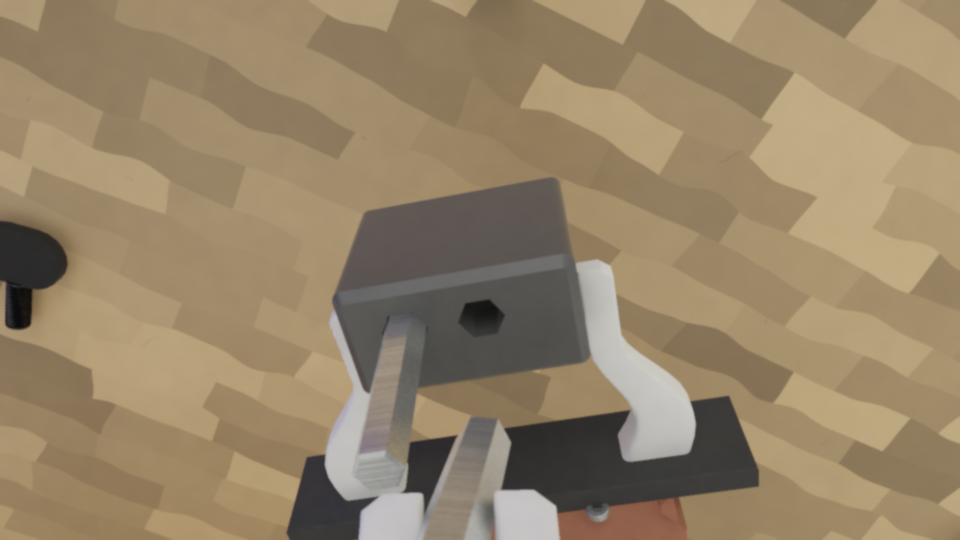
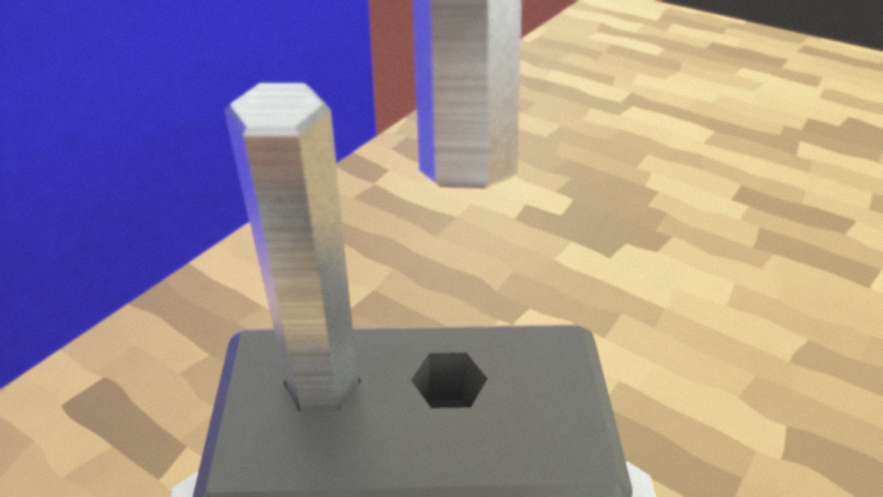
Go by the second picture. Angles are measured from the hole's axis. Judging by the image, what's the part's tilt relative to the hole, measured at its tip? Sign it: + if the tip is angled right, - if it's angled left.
3.5°
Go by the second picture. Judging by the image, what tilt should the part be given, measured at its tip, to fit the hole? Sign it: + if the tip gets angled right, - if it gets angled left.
-3.5°
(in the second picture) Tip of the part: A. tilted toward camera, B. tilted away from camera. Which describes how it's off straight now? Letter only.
A
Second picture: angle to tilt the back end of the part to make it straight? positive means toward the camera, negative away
+21.5°
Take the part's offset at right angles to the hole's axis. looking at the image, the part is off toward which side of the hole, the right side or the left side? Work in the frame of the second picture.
the right side
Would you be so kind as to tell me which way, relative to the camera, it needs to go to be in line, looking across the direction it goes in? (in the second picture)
Away from the camera
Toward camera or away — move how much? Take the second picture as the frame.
1.6 mm away from the camera.
